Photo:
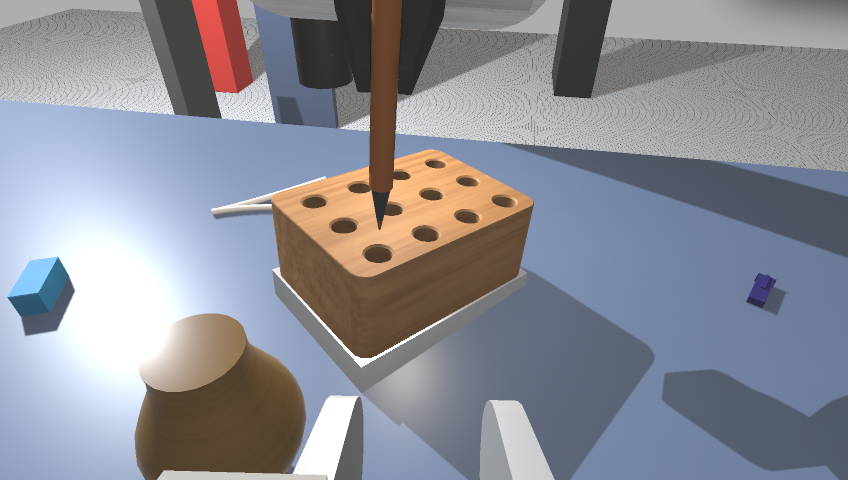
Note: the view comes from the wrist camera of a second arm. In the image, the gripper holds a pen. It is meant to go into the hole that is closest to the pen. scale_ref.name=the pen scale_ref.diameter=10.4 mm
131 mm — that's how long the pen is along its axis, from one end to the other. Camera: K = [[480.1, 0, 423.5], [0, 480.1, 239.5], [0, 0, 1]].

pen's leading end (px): [379, 229]
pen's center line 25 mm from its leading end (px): [381, 181]
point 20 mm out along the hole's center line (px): [379, 217]
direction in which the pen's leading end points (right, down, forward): [-0.08, 0.81, 0.58]
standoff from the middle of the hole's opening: 0.0127 m
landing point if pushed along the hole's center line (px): [379, 251]
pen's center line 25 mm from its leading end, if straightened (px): [380, 180]
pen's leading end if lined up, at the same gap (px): [378, 230]
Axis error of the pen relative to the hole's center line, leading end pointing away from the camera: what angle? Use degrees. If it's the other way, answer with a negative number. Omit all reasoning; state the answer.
1
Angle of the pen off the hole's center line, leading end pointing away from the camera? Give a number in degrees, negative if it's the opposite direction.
1
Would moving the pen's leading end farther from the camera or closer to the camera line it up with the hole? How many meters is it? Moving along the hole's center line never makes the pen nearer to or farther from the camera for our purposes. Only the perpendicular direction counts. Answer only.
0.0011 m closer
